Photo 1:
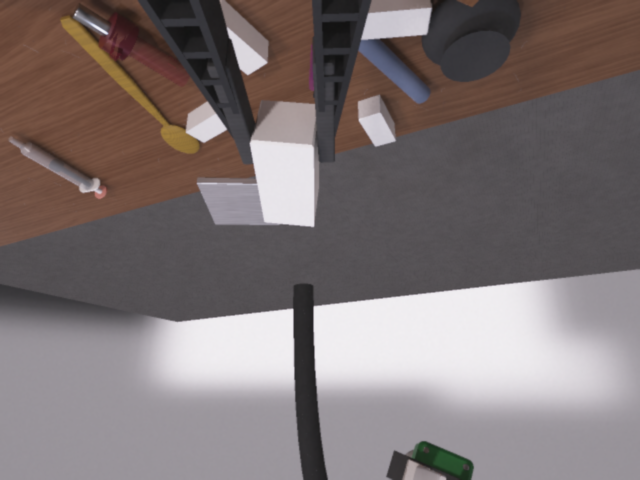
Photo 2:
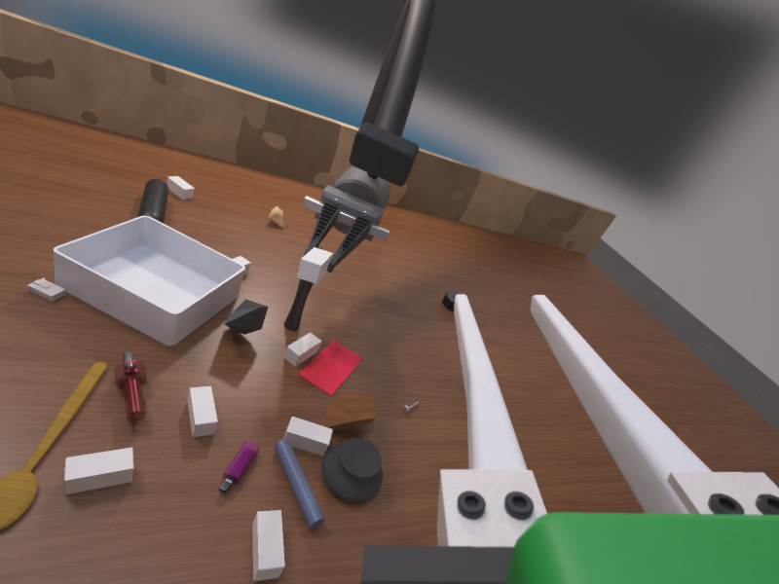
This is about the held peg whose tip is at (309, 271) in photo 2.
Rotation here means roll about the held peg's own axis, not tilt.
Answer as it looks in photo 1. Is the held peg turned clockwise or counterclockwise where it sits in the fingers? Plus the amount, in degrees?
Clockwise, 6 degrees
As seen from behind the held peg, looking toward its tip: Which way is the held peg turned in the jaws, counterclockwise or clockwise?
Clockwise
